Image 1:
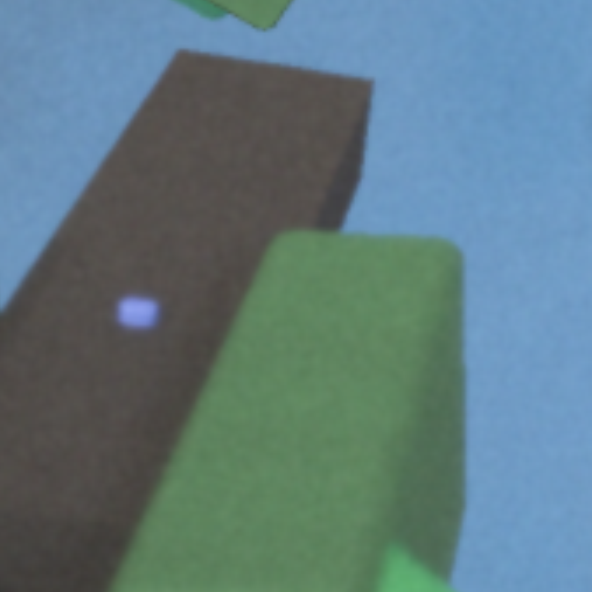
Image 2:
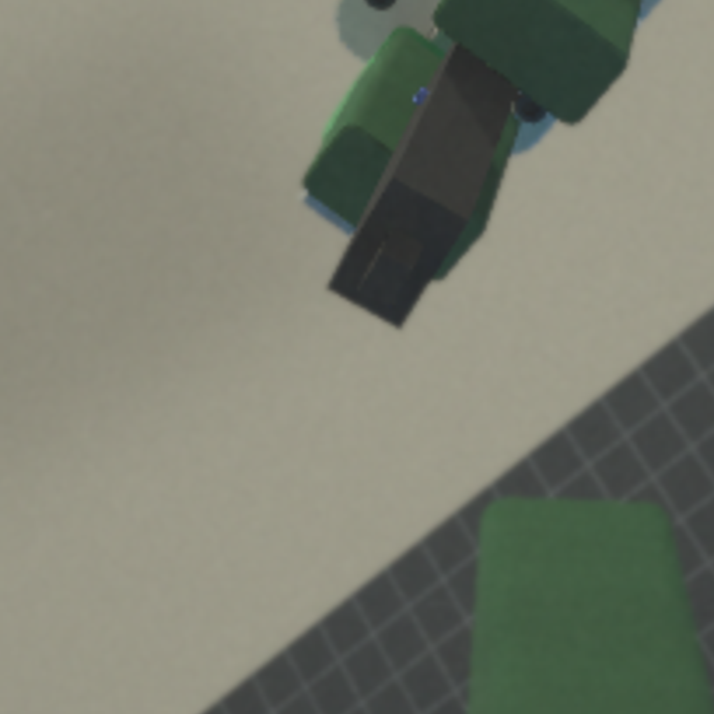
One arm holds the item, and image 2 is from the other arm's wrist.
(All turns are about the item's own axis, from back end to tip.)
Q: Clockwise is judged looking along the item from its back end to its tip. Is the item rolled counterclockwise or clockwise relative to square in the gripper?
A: Clockwise
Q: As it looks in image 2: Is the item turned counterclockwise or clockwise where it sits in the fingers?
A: Counterclockwise
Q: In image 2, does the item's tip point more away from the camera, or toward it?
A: Toward
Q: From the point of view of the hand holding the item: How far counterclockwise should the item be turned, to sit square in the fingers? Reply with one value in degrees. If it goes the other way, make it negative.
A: 8
